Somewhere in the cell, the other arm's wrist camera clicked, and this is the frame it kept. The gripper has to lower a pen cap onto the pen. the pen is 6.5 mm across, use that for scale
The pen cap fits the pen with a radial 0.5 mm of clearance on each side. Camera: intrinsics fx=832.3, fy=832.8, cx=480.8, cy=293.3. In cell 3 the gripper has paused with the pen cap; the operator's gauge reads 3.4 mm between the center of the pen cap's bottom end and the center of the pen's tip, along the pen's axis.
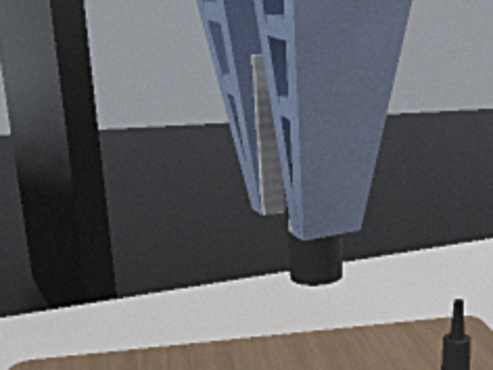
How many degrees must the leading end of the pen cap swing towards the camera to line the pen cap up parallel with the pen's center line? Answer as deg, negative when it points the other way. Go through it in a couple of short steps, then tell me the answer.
If it were straight, the pen cap would be seen about 70° from end-on
It's seen about 72° from end-on
Its top leans 72 - 70 = 2° farther from the camera, so its leading end points closer to the camera
Answer: -2
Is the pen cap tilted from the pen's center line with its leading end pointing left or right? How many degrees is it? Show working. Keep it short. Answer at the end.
Leading end at [316, 278]
10 mm back along its center line: [314, 230]
If it were straight, that would be at [315, 231]
The difference has a component of 1.8 px left
At about 5.07 px/mm, that's 1.8 / 5.07 = 0.4 mm
Its top leans asin(0.4 / 10) = 2° that way, so its leading end points right
Answer: Right, 2°
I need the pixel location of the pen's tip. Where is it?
[458, 300]
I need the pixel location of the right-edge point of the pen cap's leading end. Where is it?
[342, 277]
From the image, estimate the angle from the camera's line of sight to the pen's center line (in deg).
69°
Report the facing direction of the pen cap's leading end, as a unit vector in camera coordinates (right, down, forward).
[-0.01, 0.94, 0.33]
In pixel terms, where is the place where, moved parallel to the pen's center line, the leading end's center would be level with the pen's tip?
[316, 293]
